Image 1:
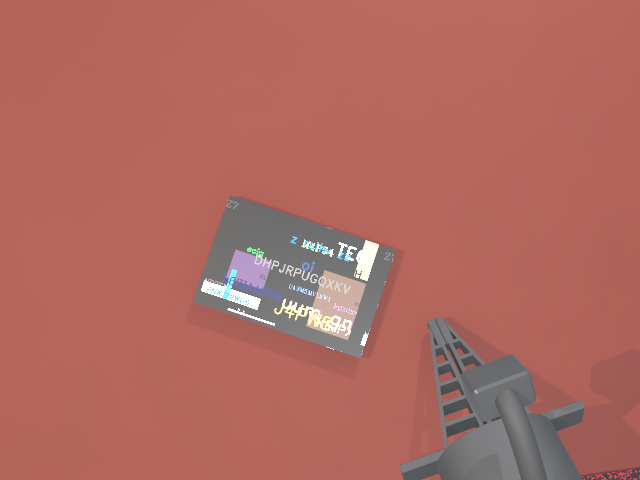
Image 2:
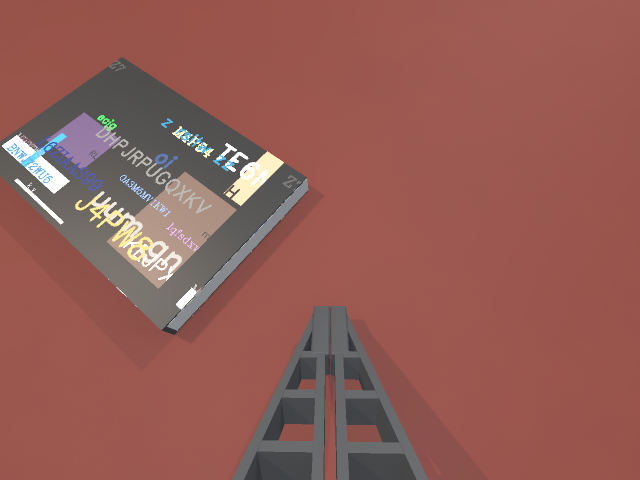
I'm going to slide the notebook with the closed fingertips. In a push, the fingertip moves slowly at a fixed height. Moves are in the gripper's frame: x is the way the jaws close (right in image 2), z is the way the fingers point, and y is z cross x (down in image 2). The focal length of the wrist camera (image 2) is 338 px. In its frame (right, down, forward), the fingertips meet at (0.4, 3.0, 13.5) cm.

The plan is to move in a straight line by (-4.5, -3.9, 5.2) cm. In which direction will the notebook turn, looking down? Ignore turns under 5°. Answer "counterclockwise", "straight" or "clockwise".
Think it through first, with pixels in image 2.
The push goes from (329, 316) to (235, 180).
In image 2, it goes mostly up.
The center of mass is at (143, 173).
The push's line passes right of the center of mass.
Pushing up, right of the center of mass, turns it counterclockwise.
Answer: counterclockwise
